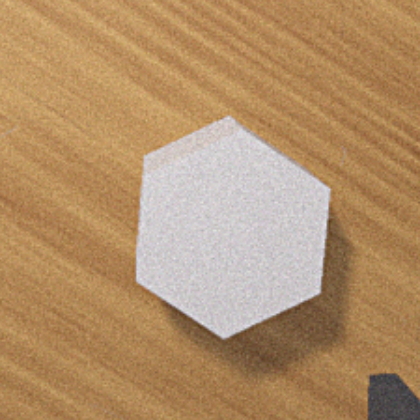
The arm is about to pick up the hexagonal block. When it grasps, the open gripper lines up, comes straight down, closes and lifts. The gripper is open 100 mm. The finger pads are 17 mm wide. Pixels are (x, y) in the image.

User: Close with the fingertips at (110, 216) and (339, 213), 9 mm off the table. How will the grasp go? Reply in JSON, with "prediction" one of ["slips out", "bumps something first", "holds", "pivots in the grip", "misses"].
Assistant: {"prediction": "holds"}
